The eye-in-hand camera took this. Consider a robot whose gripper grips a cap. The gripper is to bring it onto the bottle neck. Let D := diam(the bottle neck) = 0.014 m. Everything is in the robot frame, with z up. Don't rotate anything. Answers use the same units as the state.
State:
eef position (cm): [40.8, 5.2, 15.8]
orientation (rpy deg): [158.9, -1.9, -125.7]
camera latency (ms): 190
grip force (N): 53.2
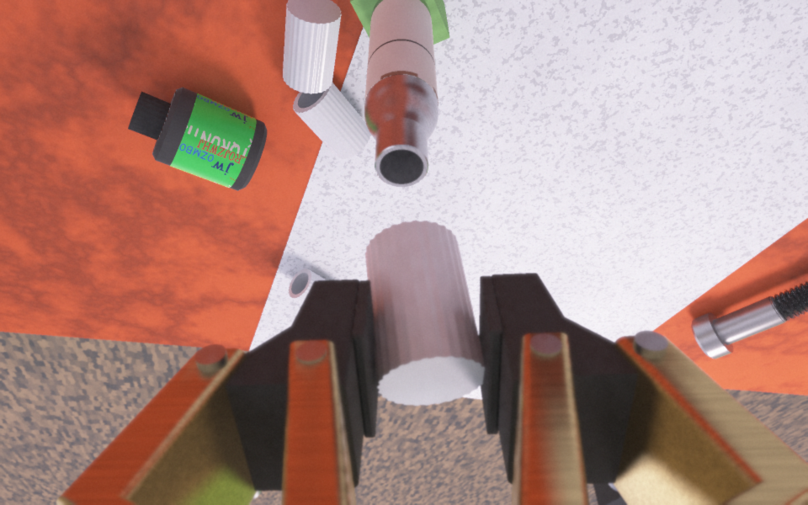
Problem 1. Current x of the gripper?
40.8

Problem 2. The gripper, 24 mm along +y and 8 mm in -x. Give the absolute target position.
[40.0, 7.6, 15.8]
